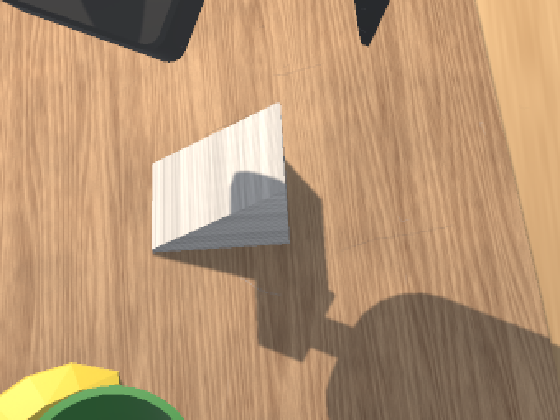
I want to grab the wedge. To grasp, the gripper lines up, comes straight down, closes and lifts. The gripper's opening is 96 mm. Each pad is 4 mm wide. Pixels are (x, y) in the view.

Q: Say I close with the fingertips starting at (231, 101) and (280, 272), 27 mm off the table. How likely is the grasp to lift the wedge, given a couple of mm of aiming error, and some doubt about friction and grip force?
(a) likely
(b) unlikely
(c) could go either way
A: a
